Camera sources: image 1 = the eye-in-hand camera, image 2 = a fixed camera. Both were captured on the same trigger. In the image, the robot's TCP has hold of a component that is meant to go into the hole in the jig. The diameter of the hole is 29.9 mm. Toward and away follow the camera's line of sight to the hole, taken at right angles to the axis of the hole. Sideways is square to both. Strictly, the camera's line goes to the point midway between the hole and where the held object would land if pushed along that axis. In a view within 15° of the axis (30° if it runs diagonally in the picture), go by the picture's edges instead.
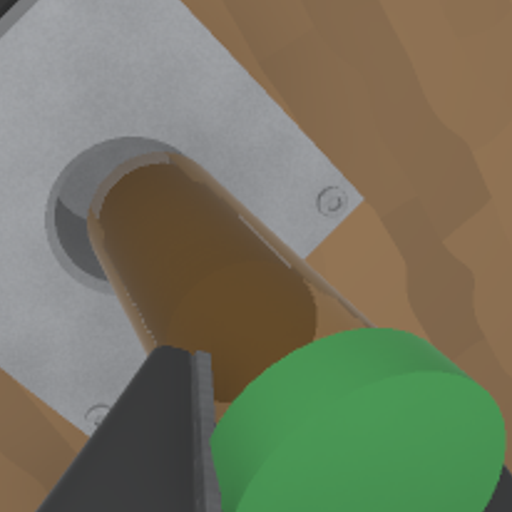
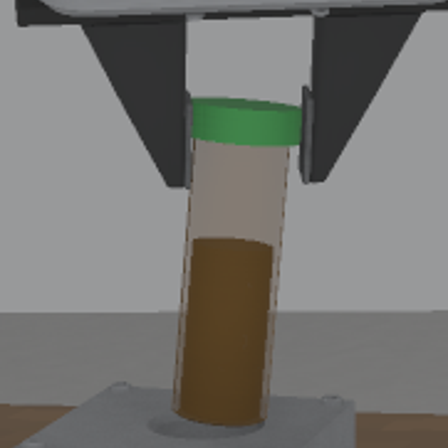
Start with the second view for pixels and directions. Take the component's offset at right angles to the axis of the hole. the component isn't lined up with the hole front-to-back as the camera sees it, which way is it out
back, away from the camera
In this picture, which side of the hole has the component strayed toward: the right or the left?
It has strayed toward the right.
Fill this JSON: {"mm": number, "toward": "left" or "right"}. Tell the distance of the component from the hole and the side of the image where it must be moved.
{"mm": 4, "toward": "left"}
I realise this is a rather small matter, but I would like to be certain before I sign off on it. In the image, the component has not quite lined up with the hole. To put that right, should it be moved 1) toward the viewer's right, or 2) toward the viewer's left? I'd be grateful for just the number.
2
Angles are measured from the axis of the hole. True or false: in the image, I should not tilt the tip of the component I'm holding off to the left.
True
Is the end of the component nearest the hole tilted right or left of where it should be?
left
